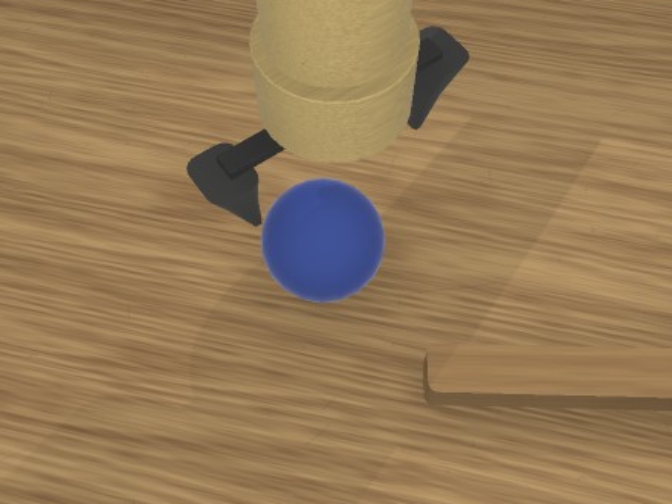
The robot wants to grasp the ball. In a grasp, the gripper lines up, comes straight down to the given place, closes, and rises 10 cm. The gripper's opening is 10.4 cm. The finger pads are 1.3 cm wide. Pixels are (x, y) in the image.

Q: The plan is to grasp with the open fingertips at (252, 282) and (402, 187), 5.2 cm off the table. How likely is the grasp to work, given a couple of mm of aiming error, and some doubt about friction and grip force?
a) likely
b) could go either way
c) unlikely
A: b
